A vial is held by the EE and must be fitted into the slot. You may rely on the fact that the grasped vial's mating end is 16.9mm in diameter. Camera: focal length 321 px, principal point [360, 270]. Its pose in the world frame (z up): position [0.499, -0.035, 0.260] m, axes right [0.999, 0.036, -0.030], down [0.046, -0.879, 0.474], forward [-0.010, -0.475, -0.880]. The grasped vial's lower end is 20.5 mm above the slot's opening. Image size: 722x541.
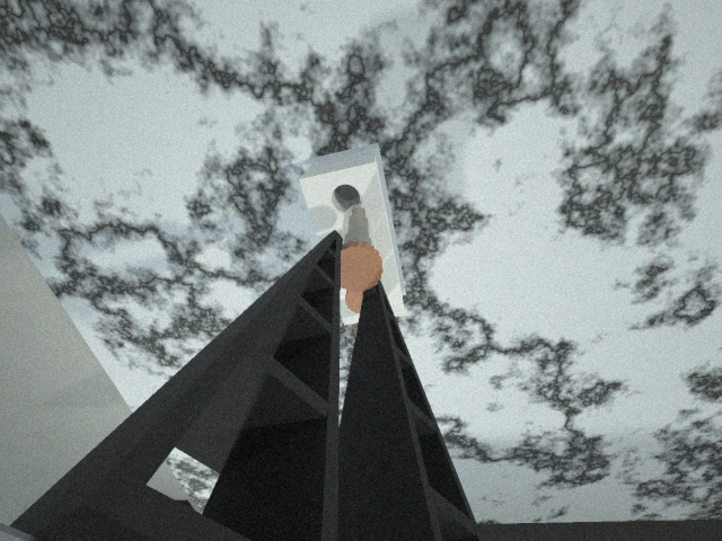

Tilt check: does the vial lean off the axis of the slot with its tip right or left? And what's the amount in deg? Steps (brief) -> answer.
Tip at [358, 217]
50 mm back along its center line: [357, 252]
If it were straight, that would be at [354, 254]
The difference has a component of 2.7 px right
At about 2.22 px/mm, that's 2.7 / 2.22 = 1.2 mm
Its rear end leans asin(1.2 / 50) = 1° that way, so its tip points left
Answer: 1 deg left

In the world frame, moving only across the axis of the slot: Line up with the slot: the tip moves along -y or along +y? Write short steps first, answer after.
Move right ≈ -9.8 mm, along [0.99, -0.15, 0.00]
Move to the far side ≈ -3.5 mm, along [-0.15, -0.99, 0.00]
y: -9.8 × -0.15 + -3.5 × -0.99 = 4.9 mm
Answer: +y

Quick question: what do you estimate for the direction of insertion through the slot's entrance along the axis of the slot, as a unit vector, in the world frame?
[0.00, 0.00, -1.00]

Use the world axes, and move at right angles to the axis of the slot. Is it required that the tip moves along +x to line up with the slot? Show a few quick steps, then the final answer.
Move right ≈ -9.8 mm, along [0.99, -0.15, 0.00]
Move to the far side ≈ -3.5 mm, along [-0.15, -0.99, 0.00]
x: -9.8 × 0.99 + -3.5 × -0.15 = -9.2 mm
Answer: No

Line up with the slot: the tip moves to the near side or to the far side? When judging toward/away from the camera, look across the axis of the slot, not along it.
Near side

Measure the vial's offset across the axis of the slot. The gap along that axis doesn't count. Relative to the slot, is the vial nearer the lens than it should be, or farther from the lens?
Farther

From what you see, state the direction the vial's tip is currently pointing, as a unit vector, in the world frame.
[-0.03, -0.02, -1.00]

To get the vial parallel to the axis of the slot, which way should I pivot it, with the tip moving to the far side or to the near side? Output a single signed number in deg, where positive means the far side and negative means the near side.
-1

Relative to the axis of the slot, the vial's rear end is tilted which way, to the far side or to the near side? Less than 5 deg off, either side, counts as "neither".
neither

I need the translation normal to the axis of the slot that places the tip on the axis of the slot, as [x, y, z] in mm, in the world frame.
[-9.1, 4.9, 0.0]
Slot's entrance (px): [345, 199]
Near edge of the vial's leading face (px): [360, 205]
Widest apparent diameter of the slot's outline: 29 px
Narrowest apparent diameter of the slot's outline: 28 px
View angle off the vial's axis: 18 deg
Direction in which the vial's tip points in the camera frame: [0.00, -0.46, 0.89]
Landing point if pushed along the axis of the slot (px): [359, 207]
